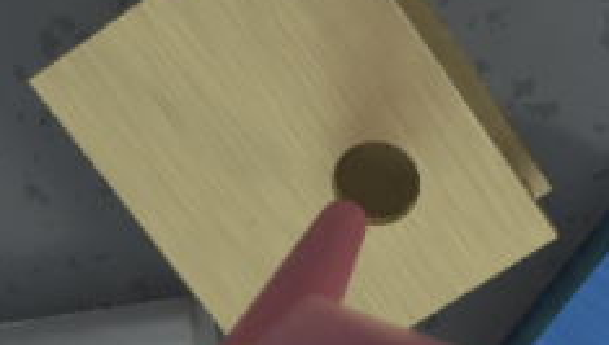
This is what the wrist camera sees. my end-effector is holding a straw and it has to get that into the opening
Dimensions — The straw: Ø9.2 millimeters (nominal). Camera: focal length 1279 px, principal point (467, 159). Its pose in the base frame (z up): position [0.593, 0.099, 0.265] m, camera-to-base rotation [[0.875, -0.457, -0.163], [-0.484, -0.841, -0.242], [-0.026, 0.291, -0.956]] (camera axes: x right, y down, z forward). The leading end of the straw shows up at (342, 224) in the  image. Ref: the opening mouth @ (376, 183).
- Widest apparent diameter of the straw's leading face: 50 px
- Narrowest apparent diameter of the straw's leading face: 50 px
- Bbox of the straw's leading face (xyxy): [317, 199, 367, 249]
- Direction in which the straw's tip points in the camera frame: [-0.04, -0.06, 1.00]
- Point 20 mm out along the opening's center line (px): (365, 219)
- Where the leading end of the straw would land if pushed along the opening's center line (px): (349, 203)

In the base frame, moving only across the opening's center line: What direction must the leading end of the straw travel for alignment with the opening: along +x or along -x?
+x

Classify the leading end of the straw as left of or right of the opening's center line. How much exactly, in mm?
Left, 4 mm

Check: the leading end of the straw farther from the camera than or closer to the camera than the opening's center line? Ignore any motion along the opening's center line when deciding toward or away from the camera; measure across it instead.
Farther

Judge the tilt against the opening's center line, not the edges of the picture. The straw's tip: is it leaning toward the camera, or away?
away

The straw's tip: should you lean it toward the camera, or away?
toward

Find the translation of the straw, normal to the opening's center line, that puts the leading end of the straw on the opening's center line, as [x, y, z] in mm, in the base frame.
[6.4, 1.0, 0.0]

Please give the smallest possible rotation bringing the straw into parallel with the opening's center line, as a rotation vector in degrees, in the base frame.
[10, -10, 0]

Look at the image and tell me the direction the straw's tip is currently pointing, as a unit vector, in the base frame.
[-0.17, -0.17, -0.97]
